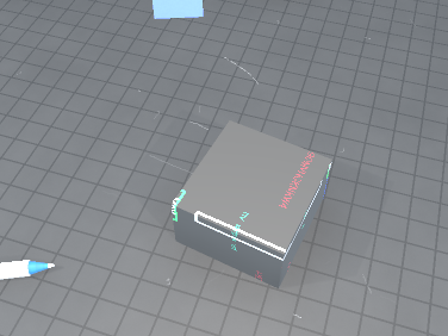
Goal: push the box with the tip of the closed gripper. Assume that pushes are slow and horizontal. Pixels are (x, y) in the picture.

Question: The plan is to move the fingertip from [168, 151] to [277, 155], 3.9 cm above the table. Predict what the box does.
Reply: It slides, and turns clockwise by about 45° (seen from above).
